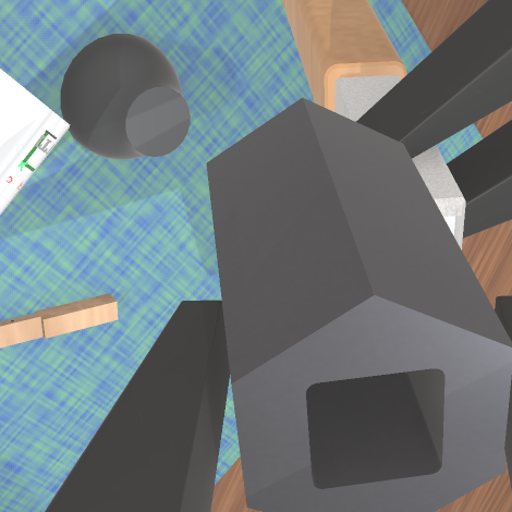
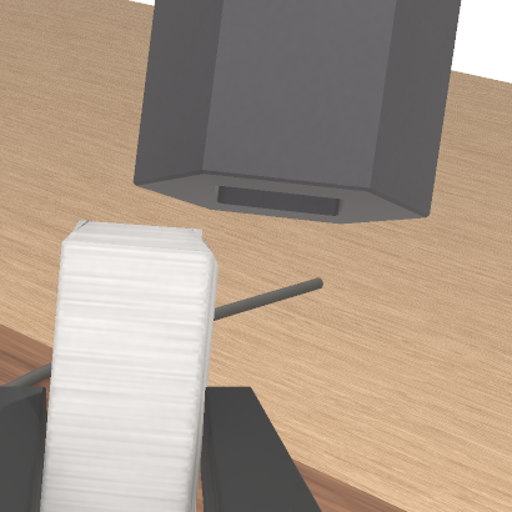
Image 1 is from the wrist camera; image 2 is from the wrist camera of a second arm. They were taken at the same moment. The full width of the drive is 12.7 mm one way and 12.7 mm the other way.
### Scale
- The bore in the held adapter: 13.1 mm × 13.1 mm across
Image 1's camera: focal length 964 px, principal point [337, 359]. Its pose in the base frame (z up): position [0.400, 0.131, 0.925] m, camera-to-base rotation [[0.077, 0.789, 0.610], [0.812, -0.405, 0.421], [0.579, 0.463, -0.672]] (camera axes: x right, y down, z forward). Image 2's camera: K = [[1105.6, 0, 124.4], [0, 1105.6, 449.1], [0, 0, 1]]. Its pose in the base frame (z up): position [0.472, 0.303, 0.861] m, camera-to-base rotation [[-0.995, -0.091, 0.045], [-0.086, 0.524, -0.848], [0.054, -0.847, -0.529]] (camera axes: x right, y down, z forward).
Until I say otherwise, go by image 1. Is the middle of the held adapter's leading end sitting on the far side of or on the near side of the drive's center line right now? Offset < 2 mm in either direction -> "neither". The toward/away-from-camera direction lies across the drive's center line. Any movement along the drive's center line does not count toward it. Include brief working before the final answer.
Image 1: leading end at [308, 204], drive at [425, 243]
Image 2: leading end at [279, 201], drive at [146, 231]
Let g be the gap along the axis, d the offset away from image 1's camera, and s the offset to the right in image 1
s ≈ -14.0 mm
In image 1 it looks -11.4 mm out along the axis: 0.54 g + 0.84 d + 0.07 s = -11.4
In image 2 it looks 4.2 mm out along the axis: 0.99 g + 0.02 d + 0.11 s = 4.2
Solving: g = 6.1 mm, d = -16.3 mm
=> near side
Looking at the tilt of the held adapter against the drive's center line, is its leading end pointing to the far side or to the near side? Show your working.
If it were straight, the held adapter would be seen about 29° from end-on
It's seen about 27° from end-on
Its rear end leans 29 - 27 = 2° to the near side, so its leading end points to the far side
=> far side
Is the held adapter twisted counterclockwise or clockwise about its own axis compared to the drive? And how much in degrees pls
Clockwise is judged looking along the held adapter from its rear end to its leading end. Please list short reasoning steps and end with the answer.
Across its leading end, its midline runs from [212, 214] to [402, 194]
Matched to the drive, that would run from [212, 211] to [402, 197]
So it's rolled about 2° counterclockwise
=> counterclockwise, 2°
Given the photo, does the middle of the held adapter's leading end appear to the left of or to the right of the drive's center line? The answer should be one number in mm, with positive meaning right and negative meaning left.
-14.0
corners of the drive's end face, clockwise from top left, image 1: [392, 215], [461, 210], [456, 270], [390, 275]
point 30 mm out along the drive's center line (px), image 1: [476, 361]
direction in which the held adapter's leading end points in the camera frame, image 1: [-0.16, -0.57, 0.81]
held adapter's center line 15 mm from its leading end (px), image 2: [299, 52]
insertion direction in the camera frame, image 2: [-0.09, 0.99, 0.08]
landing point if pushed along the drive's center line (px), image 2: [273, 261]
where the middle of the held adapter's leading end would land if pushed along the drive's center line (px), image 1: [303, 184]
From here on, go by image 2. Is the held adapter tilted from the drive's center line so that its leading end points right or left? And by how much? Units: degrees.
left, 2°
